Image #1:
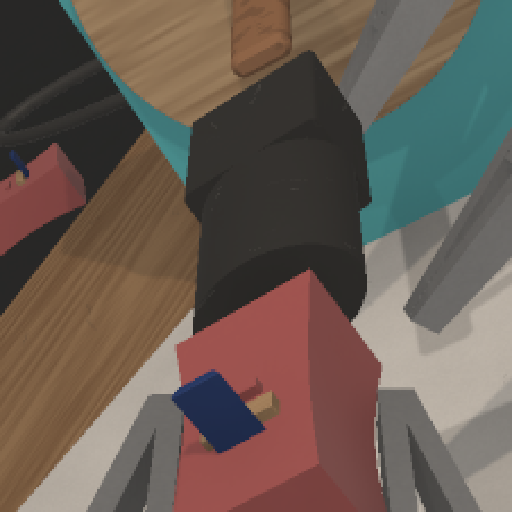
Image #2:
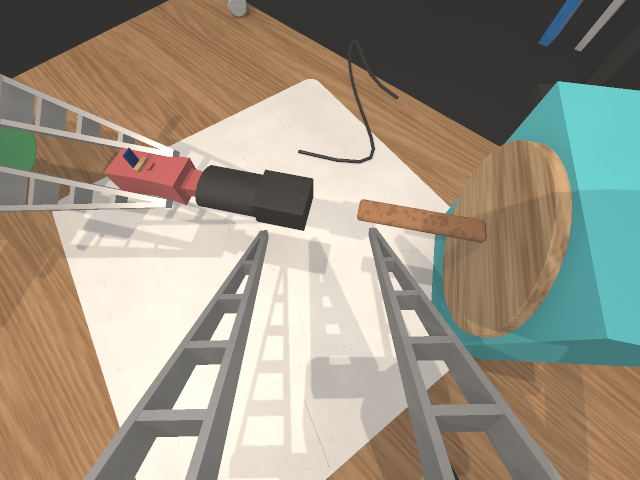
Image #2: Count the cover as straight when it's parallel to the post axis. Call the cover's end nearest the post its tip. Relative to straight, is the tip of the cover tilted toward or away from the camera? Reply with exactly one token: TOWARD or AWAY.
AWAY
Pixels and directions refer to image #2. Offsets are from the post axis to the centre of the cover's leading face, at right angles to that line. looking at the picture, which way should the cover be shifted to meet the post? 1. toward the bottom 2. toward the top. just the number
2
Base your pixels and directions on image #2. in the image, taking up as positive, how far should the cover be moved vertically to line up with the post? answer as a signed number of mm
+2 mm
